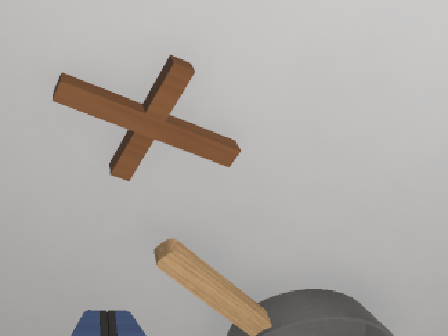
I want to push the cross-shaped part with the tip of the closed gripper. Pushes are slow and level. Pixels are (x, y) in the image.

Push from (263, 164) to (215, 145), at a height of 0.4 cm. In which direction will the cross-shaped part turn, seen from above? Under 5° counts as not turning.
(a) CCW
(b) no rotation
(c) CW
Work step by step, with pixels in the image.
In the image, it goes mostly left.
The center of mass is at (148, 121).
The push's line passes through the center of mass.
Pushing left, through the center of mass, slides it with almost no turn.
Answer: b
